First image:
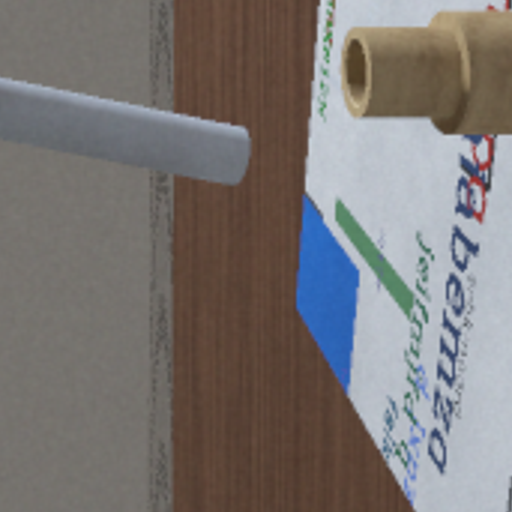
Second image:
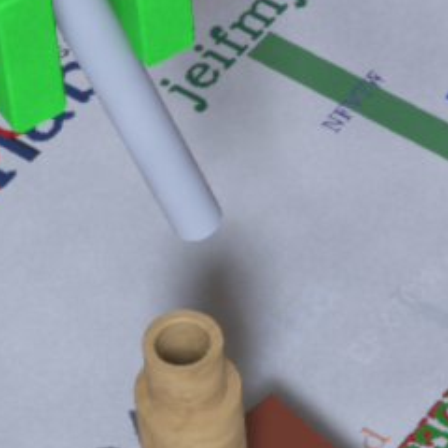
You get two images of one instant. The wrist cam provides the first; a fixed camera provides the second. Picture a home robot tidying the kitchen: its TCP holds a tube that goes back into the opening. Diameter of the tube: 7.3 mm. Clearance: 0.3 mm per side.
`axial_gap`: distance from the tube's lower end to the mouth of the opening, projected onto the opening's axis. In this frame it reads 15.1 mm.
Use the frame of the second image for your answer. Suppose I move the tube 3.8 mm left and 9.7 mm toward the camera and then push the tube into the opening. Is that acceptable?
No. Swing the tube's rear end 13° right and 7° away from the camera, pivoting on its tip. Then make that move, and push it straight in.
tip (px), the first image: (236, 156)
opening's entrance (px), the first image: (355, 72)
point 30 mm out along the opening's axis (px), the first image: (116, 72)
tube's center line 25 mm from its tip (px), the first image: (45, 117)
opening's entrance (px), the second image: (182, 342)
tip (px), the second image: (196, 218)
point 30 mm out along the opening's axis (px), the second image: (167, 206)
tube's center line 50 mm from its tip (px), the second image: (85, 18)
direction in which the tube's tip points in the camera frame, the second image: [0.23, 0.45, 0.86]
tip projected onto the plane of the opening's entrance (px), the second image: (203, 285)
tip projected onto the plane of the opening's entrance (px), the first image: (358, 156)
